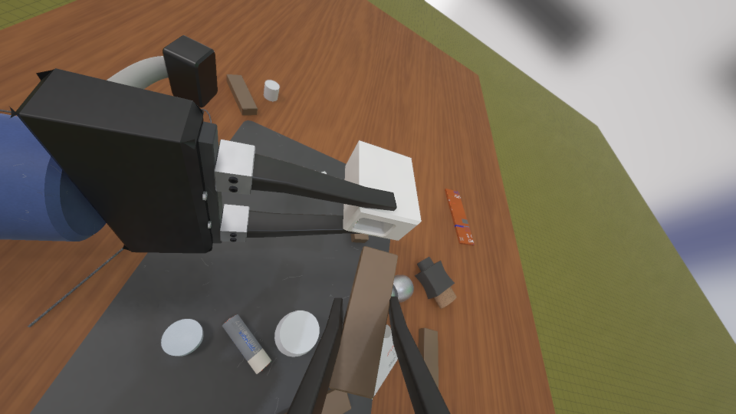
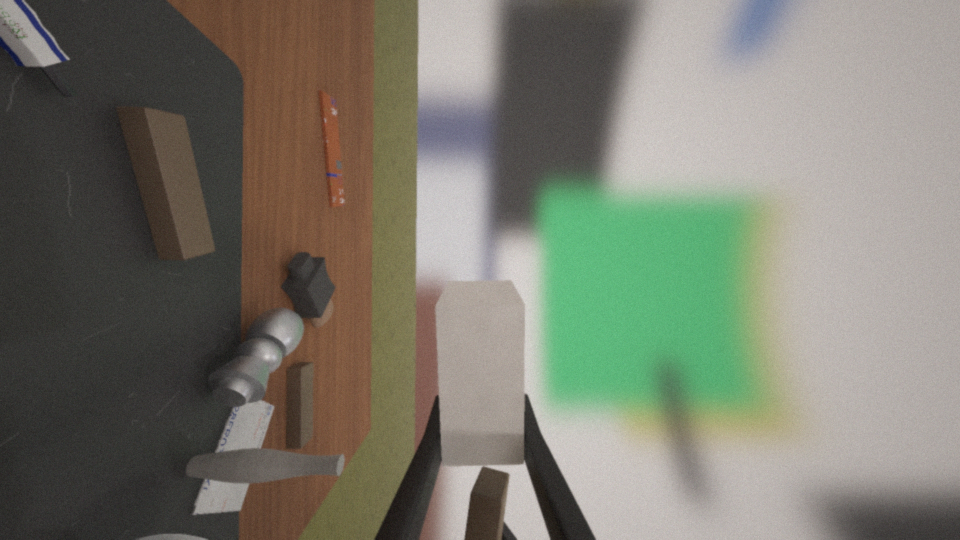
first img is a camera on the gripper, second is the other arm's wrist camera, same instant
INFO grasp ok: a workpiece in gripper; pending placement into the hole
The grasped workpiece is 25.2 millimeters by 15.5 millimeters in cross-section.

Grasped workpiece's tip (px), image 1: (379, 253)
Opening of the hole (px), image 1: (373, 227)
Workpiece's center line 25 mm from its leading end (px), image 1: (371, 287)
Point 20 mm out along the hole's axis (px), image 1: (374, 250)
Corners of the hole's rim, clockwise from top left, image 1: (361, 218), (395, 225), (384, 236), (352, 229)
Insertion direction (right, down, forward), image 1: [-0.02, -0.84, 0.54]
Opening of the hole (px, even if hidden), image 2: (477, 438)
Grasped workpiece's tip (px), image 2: (491, 481)
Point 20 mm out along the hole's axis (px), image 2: (478, 474)
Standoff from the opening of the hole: 24.6 mm
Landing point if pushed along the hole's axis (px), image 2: (491, 437)
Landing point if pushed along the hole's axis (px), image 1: (377, 224)
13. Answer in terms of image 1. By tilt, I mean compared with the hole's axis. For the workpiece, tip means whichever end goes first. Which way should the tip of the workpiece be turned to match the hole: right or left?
Left
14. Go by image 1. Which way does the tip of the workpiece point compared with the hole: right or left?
Right
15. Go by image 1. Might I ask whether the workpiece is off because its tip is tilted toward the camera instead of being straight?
Yes
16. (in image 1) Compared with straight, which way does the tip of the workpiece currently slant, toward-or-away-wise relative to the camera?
Toward the camera
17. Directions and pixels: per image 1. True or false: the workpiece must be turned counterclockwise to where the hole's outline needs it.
False
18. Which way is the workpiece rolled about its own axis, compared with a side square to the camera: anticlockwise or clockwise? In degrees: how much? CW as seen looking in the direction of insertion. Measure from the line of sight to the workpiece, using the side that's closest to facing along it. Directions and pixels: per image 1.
Clockwise, 8°
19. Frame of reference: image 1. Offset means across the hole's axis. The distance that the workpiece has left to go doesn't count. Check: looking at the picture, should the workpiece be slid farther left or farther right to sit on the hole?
Farther left
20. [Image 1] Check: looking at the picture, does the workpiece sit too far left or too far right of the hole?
Too far right
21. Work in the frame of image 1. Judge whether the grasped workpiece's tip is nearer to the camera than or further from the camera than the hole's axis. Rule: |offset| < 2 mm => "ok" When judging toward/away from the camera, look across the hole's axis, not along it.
Nearer
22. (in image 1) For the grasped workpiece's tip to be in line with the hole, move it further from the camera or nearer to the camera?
Further
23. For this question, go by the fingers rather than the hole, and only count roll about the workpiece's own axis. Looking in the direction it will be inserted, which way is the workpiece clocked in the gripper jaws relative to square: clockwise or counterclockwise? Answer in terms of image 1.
Clockwise
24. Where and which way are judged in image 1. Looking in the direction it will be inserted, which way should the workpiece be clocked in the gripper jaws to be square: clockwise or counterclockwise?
Counterclockwise
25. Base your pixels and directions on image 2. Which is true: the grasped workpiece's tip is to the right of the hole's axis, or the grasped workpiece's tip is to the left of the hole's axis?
Right
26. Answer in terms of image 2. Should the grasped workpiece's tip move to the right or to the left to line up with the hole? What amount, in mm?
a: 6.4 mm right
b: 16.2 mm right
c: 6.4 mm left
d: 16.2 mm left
c
